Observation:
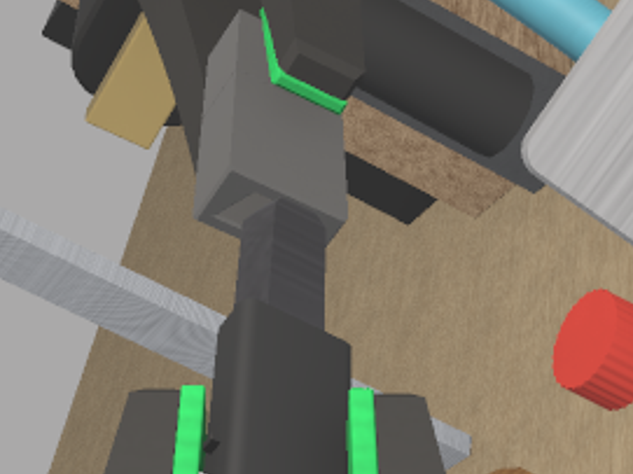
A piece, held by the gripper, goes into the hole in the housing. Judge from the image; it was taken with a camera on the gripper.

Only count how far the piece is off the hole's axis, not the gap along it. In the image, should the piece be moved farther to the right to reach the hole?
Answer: No
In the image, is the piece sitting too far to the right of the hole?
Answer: Yes
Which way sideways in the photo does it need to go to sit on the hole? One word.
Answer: left
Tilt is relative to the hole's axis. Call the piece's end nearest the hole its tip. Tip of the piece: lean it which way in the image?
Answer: Left
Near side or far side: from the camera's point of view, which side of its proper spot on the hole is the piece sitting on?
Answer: Near side
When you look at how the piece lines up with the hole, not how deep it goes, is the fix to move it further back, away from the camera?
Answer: Yes
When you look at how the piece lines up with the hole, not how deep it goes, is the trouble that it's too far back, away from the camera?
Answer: No
